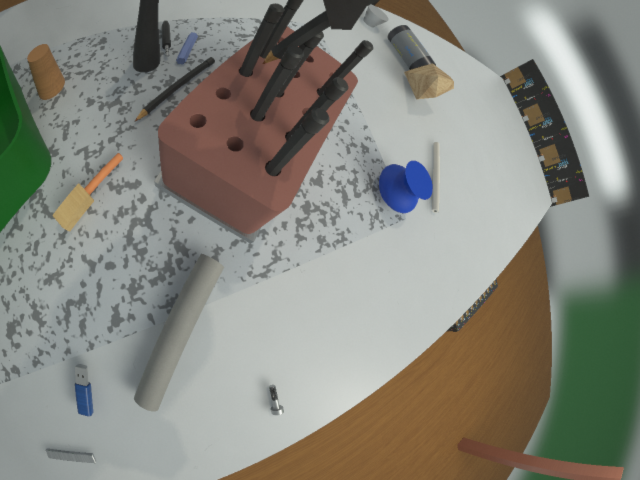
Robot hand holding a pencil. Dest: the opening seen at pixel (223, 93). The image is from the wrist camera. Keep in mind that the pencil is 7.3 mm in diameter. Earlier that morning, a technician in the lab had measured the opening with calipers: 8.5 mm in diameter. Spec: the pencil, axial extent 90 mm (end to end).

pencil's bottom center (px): [263, 63]
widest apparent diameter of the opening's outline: 15 px
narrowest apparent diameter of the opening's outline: 12 px
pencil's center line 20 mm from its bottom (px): [290, 43]
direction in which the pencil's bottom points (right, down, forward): [-0.72, 0.00, 0.70]
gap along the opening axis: 25.7 mm
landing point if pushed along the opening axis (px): [247, 95]
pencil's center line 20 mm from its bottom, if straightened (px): [279, 33]
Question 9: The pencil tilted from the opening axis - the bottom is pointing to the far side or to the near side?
far side
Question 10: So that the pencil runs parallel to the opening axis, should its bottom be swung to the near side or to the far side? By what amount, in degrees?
6° to the near side
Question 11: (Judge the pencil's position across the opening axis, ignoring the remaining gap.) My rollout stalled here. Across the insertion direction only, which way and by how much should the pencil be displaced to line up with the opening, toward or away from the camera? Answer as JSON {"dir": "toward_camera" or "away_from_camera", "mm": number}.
{"dir": "toward_camera", "mm": 4.0}
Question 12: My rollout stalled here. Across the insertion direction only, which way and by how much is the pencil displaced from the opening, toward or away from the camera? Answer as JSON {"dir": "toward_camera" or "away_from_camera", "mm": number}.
{"dir": "away_from_camera", "mm": 4.0}
